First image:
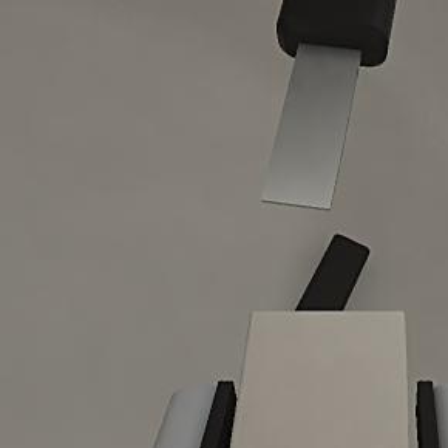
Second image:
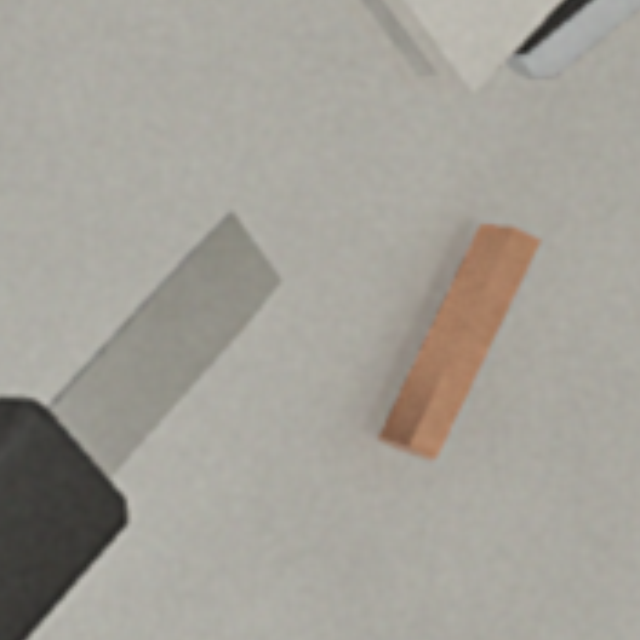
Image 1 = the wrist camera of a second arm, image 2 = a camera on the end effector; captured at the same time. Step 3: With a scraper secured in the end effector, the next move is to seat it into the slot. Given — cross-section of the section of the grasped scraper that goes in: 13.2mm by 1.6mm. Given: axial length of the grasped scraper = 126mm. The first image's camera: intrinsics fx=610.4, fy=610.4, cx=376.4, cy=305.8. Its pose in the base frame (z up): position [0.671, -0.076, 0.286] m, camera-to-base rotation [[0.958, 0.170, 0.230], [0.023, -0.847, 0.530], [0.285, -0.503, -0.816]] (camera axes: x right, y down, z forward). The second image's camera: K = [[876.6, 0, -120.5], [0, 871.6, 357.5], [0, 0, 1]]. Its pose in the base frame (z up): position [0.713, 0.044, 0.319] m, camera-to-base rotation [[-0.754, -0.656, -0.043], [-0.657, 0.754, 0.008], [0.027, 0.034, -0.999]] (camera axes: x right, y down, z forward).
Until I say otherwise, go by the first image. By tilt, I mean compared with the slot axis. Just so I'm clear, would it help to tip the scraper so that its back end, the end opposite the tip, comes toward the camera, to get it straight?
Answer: No
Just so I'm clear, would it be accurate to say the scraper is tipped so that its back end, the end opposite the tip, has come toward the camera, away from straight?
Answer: Yes
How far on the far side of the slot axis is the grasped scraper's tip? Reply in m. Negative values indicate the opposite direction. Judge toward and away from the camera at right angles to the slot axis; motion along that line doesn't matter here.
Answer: 0.0041
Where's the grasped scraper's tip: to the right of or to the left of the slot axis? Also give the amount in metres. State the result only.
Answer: 0.0074 m left
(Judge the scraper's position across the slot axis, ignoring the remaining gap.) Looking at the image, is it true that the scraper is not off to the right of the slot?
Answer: Yes
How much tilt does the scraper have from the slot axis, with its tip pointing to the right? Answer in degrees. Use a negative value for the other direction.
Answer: -6
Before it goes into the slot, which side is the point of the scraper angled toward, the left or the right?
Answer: It's angled toward the left.
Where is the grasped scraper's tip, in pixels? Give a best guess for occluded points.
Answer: (295, 205)
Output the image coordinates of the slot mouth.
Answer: (329, 330)
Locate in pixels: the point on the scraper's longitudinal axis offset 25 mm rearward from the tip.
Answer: (319, 100)
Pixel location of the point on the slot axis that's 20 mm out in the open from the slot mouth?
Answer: (335, 233)
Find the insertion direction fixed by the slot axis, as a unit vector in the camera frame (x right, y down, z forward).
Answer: [0.00, 0.80, -0.59]
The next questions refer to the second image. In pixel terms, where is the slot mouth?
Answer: (397, 34)
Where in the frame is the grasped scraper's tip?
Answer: (256, 247)
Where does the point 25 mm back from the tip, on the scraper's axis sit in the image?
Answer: (140, 374)
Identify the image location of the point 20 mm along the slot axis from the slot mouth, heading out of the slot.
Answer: (288, 153)
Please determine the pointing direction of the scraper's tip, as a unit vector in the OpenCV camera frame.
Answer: [0.69, -0.70, 0.17]
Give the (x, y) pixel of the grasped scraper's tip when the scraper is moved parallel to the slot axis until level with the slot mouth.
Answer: (411, 78)
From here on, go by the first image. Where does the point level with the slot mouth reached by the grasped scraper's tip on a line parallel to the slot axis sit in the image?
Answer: (280, 341)
